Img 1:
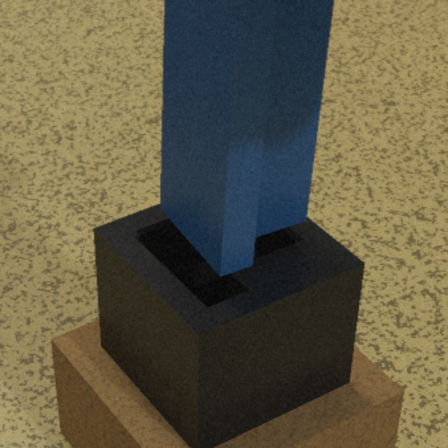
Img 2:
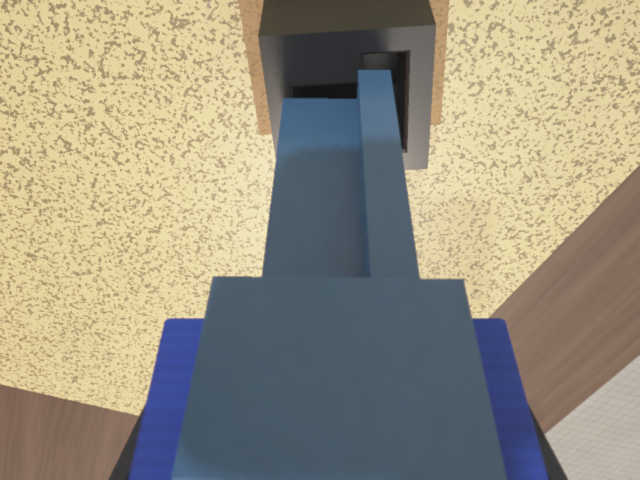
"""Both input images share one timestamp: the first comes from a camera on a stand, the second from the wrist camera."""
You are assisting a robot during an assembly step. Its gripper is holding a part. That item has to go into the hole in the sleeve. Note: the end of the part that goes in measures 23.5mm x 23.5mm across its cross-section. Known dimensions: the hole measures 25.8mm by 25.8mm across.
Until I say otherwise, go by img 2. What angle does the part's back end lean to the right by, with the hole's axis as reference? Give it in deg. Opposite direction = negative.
-1

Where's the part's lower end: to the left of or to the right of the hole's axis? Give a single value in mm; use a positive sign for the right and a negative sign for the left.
-3.5

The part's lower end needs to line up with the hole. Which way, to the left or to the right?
Right

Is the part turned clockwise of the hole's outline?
Yes.

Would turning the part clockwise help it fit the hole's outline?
No.

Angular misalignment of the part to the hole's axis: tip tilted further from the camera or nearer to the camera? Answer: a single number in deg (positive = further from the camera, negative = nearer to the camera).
2

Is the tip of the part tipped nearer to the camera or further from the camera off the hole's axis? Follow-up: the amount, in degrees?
2 degrees further
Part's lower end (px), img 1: (241, 226)
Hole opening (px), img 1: (226, 245)
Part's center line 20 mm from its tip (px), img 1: (248, 139)
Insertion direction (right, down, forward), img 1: [0.02, 0.76, 0.65]
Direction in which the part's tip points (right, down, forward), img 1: [-0.02, 0.74, 0.67]
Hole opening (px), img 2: (349, 108)
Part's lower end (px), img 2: (335, 116)
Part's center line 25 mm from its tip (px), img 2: (335, 180)
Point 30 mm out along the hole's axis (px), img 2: (354, 188)
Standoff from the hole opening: 3.2 mm
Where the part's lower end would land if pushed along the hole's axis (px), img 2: (334, 108)
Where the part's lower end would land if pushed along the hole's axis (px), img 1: (241, 239)

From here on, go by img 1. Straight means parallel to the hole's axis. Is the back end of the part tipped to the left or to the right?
right
